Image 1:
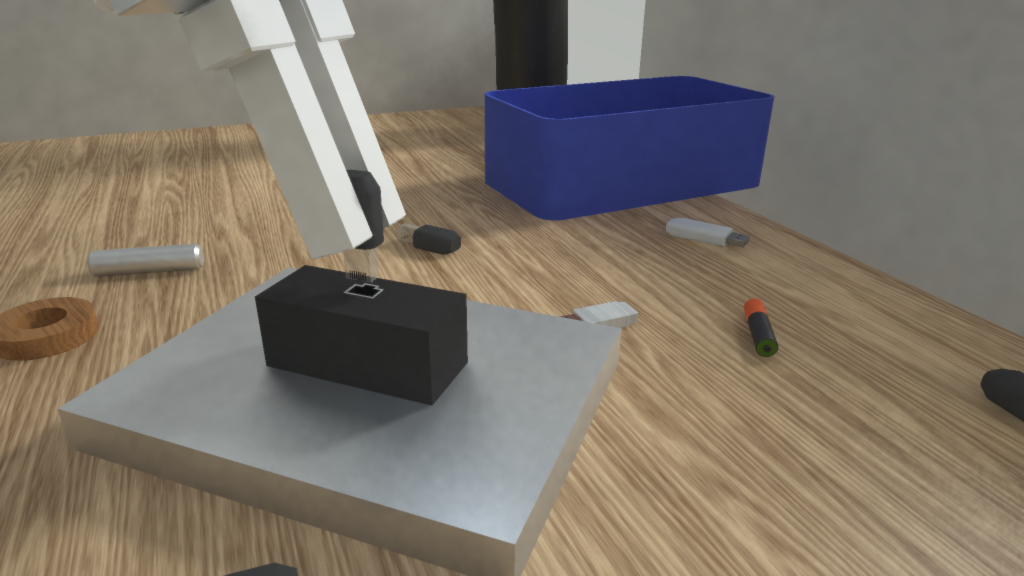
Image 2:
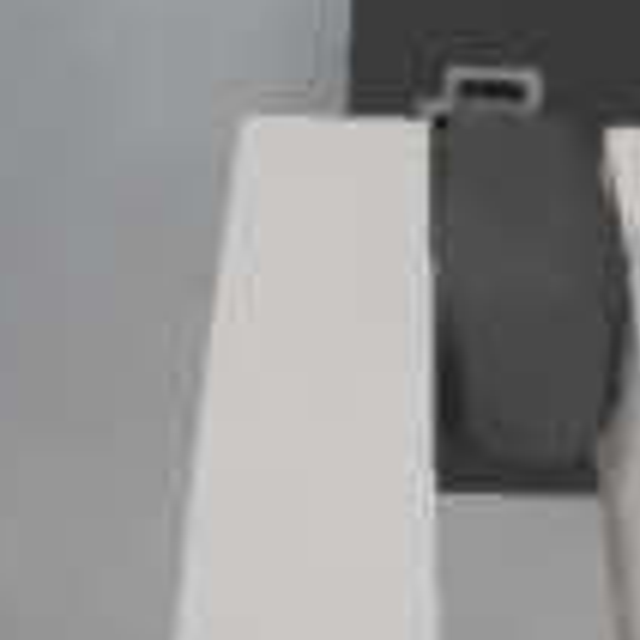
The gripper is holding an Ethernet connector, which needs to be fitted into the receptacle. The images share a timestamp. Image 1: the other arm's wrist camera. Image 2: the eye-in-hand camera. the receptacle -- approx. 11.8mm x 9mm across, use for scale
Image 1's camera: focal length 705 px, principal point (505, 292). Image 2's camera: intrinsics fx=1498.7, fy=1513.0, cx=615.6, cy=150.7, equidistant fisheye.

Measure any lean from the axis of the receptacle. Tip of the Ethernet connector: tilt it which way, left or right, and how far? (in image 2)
2° to the left
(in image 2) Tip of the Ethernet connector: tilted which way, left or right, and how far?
2° to the right
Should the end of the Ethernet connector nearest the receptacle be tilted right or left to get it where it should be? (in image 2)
left
